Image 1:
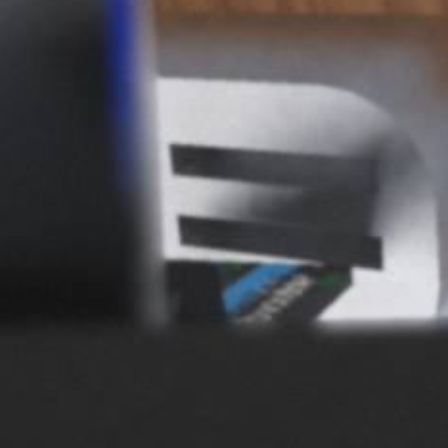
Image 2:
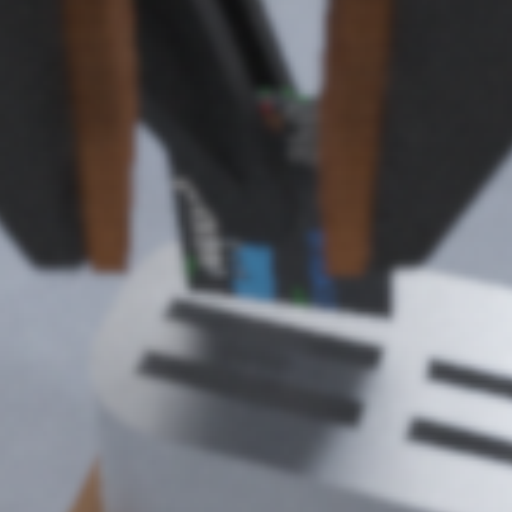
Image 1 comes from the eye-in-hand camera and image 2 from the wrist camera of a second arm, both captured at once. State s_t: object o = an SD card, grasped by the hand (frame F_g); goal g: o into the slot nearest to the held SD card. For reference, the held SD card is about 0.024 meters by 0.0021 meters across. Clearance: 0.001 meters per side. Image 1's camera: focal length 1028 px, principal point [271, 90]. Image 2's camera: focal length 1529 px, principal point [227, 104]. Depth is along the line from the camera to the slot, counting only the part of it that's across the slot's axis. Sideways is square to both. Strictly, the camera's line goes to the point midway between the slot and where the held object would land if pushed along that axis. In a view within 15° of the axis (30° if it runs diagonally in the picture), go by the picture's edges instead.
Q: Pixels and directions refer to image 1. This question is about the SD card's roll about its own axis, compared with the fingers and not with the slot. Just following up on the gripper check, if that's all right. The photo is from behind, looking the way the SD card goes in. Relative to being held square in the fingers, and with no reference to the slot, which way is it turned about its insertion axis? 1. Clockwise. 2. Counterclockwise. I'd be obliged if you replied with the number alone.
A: 2

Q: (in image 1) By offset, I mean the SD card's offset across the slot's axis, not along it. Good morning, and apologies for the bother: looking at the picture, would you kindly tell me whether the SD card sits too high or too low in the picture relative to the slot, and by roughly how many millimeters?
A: Too low, by 0.6 mm

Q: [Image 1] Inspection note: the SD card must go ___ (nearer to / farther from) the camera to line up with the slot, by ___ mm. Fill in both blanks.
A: Nearer to, 2.5 mm

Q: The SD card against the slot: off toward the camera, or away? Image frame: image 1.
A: away

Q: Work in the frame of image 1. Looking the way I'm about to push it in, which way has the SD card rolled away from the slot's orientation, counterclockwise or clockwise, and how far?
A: Counterclockwise, 4°.

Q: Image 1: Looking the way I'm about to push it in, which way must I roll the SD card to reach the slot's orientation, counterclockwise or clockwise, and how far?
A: Clockwise, 4°.

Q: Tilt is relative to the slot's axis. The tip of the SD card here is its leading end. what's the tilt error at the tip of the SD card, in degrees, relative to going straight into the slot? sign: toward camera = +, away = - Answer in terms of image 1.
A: -6°

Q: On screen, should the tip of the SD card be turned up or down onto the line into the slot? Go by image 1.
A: up

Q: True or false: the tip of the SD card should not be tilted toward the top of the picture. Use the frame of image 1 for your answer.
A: False
